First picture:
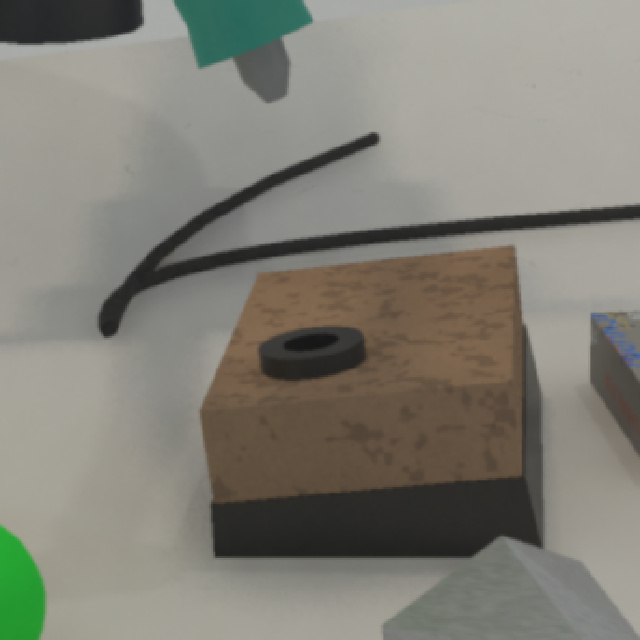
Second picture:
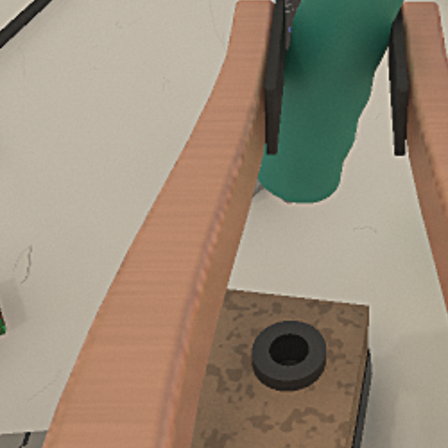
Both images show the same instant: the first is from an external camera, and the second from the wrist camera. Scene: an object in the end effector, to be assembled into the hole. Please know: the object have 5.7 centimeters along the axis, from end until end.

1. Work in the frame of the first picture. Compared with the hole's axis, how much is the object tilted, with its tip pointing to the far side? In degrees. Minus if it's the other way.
-6

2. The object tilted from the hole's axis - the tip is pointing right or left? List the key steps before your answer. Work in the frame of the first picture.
Tip at (277, 99)
10 mm back along its center line: (249, 28)
If it were straight, that would be at (266, 24)
The difference has a component of 17.7 px left
At about 7.56 px/mm, that's 17.7 / 7.56 = 2.3 mm
Its rear end leans asin(2.3 / 10) = 13° that way, so its tip points right
=> right

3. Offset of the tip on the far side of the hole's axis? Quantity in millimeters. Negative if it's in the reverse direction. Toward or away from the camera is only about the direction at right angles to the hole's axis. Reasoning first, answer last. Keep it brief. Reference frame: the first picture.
The first picture: tip at (277, 99), hole at (310, 342)
The second picture: tip at (288, 196), hole at (289, 349)
Let g be the gap along the axis, d the offset away from the first picture's camera, and s the offset to the right in the first picture
s ≈ 0.1 mm
In the first picture it looks 32.8 mm out along the axis: 0.96 g + 0.29 d = 32.8
In the second picture it looks 27.0 mm out along the axis: 0.66 g - 0.75 d + 0.06 s = 27.0
Solving: g = 35.6 mm, d = -4.7 mm
=> -4.7
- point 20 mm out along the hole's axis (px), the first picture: (291, 204)
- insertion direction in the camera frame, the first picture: [0.15, 0.93, 0.33]
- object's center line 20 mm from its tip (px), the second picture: (312, 121)
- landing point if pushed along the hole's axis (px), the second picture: (290, 331)
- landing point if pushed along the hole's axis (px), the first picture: (312, 351)
